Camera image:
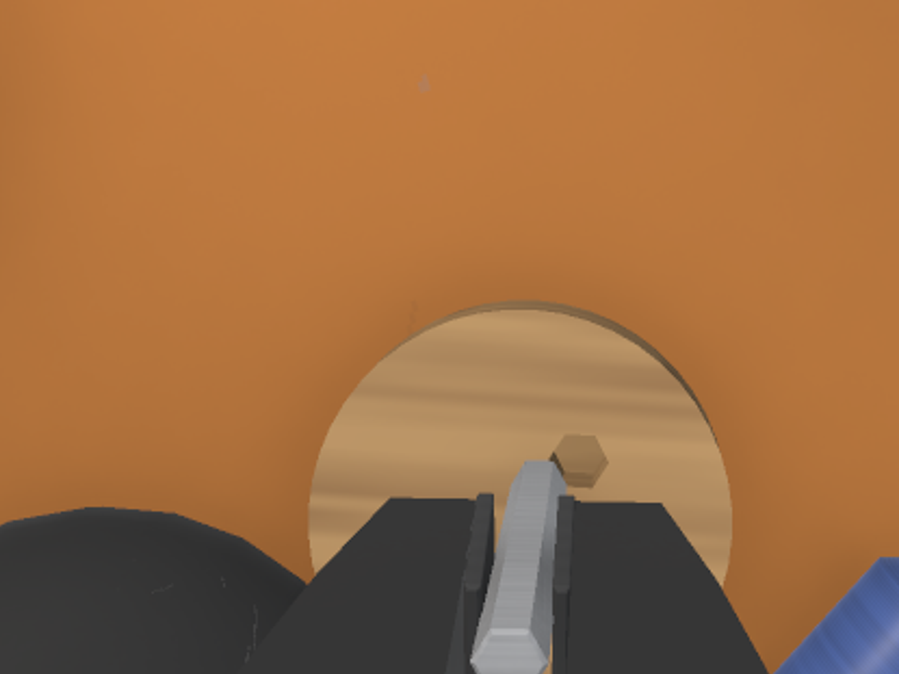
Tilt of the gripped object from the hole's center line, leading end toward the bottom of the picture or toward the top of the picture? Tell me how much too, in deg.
up, 1°

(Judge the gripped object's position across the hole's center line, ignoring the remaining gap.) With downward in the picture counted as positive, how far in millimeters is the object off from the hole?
+2 mm

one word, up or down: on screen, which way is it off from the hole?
down

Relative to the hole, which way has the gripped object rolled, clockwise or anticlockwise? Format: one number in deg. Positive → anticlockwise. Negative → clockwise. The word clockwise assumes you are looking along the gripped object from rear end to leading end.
3

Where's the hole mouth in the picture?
(578, 461)

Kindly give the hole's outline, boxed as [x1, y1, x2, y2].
[550, 434, 607, 488]

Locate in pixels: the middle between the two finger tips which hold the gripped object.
(526, 538)

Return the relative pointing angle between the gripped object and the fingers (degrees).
16°

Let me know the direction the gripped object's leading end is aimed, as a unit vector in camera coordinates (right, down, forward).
[0.02, -0.01, 1.00]

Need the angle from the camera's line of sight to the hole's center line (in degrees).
12°

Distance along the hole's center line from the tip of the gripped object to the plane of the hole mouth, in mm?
Unclear from nearly end-on: about 0 to 17 mm. A look from the side would help.

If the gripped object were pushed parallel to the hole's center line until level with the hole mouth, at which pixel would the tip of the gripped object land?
(539, 480)

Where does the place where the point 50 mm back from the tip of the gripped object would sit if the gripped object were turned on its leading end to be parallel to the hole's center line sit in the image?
(510, 625)
